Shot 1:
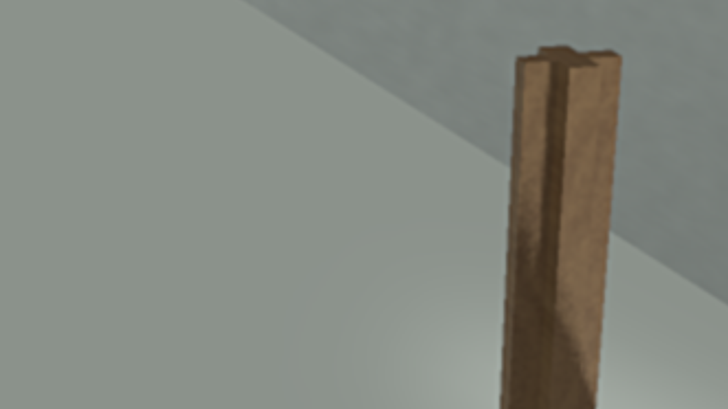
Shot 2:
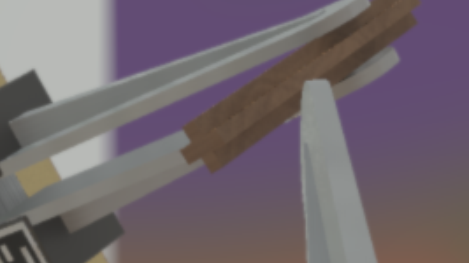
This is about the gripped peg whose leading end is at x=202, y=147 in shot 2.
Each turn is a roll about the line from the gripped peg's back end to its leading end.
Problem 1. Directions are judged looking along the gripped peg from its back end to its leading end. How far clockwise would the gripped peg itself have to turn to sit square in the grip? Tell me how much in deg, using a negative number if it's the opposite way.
-6.4
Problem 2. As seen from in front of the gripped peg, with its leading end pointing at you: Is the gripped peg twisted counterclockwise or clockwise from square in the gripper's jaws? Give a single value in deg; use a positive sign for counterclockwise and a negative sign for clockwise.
+6.4
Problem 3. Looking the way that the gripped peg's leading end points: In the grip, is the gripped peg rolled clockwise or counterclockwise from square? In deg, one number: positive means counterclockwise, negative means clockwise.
-6.4
